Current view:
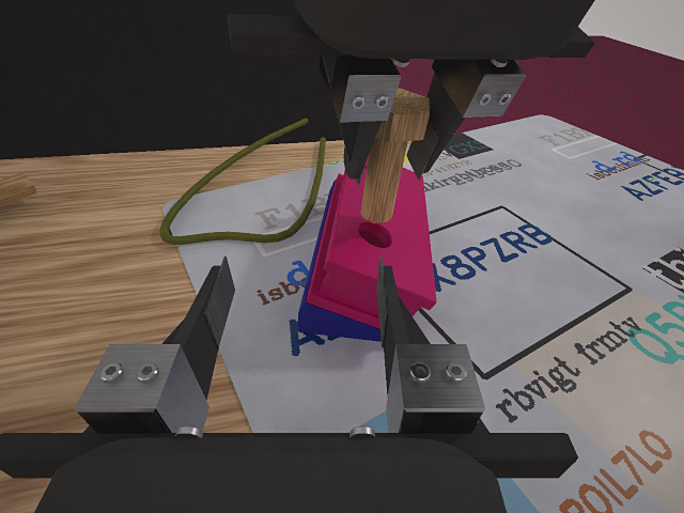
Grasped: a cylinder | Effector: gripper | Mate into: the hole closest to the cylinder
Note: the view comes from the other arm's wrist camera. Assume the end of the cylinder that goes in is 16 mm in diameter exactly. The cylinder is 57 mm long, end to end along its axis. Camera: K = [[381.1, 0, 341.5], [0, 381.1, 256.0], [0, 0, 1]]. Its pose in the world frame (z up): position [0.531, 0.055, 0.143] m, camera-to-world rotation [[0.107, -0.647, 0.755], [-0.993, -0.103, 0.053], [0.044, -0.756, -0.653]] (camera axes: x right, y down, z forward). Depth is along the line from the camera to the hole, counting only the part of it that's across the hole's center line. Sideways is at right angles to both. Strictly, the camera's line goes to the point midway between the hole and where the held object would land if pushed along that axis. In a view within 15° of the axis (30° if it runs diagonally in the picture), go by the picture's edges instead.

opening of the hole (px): (375, 233)
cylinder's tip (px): (376, 214)
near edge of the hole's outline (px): (370, 242)
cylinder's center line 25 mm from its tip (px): (384, 170)
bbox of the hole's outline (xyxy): [358, 221, 391, 246]
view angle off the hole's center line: 56 deg
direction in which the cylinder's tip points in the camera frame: [-0.08, 0.74, 0.66]
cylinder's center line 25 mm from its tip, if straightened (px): (400, 174)
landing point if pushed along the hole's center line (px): (369, 226)

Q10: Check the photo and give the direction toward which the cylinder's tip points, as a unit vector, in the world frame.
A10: [0.01, 0.04, -1.00]

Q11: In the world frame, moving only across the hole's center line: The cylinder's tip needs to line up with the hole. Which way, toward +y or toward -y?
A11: -y

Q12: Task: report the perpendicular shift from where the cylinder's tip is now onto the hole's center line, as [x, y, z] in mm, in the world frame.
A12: [-4.1, -3.5, -1.3]

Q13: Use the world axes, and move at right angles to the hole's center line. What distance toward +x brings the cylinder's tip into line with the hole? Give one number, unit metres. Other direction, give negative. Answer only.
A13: -0.0041

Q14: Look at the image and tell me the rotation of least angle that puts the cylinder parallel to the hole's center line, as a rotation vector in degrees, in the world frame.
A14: [18, 1, 0]

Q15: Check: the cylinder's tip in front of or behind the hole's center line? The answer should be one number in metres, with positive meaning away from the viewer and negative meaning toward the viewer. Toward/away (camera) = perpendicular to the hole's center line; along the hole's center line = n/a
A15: 0.0030

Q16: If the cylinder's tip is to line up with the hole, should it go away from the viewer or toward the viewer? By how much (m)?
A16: 0.0030 m toward

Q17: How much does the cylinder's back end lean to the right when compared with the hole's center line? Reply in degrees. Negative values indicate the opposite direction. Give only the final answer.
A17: -17

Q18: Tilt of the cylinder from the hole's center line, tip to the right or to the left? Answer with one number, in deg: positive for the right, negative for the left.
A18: 17

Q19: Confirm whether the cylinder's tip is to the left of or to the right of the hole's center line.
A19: left
